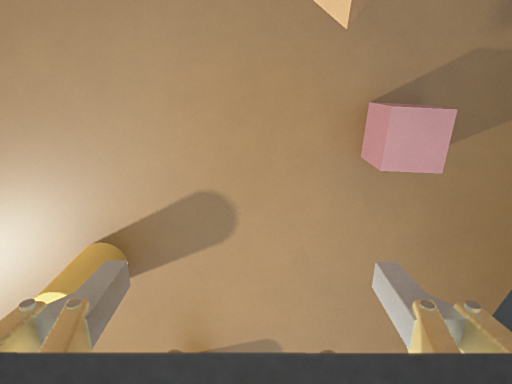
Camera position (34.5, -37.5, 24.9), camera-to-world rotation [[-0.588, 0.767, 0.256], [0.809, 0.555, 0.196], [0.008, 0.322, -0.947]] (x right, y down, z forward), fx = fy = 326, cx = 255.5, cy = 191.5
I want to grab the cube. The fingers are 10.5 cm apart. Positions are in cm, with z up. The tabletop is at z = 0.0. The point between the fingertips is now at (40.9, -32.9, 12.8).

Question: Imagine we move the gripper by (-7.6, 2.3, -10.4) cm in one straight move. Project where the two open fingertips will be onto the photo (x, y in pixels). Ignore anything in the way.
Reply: (268, 127) and (421, 129)

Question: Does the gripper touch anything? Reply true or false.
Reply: true
